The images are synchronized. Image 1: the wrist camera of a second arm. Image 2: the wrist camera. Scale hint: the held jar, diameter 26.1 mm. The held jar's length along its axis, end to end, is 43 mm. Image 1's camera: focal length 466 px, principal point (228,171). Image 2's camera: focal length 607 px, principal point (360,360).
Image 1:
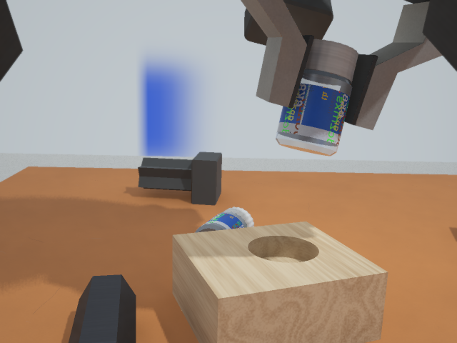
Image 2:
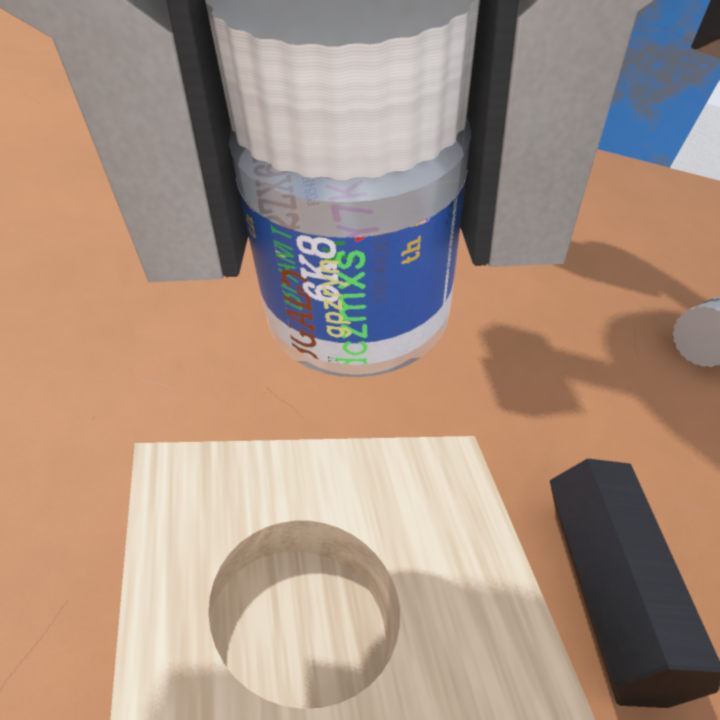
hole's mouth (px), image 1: (283,248)
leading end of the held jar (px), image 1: (304,150)
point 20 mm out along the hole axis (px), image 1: (285,208)
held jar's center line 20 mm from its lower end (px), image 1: (315,103)
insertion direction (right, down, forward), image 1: [-0.03, 0.98, 0.22]
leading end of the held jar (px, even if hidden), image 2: (358,314)
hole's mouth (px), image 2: (307,603)
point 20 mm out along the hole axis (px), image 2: (325,543)
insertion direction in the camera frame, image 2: [-0.20, 0.73, 0.65]
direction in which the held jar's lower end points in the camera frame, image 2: [0.03, 0.63, 0.77]
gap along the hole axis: 51.2 mm
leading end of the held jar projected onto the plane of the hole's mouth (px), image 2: (307,514)
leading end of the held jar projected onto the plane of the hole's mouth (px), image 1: (297,263)
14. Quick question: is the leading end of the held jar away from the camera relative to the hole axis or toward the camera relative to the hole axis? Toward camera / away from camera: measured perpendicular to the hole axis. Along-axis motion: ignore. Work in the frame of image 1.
toward
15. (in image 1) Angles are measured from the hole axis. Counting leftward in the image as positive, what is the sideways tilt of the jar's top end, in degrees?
-10°
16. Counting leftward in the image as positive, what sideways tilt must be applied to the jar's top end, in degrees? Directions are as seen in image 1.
10°
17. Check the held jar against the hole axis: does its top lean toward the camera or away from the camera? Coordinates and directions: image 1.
away
